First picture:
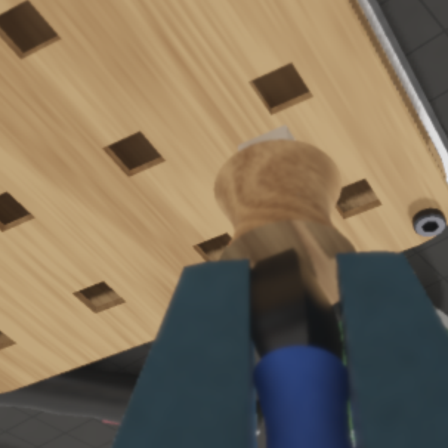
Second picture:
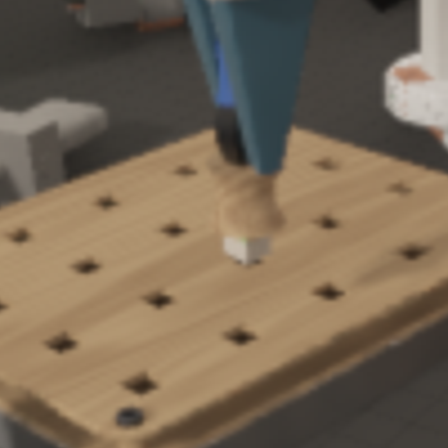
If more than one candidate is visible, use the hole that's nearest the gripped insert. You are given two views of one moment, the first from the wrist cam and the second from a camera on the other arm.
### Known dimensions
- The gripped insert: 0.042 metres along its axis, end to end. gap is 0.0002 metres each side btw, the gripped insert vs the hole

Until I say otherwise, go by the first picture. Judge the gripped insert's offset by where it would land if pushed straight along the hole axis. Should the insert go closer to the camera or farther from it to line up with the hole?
Farther
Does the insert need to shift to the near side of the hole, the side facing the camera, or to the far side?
far
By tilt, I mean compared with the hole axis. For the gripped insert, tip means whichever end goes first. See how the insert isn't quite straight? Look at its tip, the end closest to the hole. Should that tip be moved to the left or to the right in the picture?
Right
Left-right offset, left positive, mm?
1.5 mm
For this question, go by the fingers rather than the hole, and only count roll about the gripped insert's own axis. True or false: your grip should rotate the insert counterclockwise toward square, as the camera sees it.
False
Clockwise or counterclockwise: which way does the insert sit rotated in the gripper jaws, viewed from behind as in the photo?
Counterclockwise
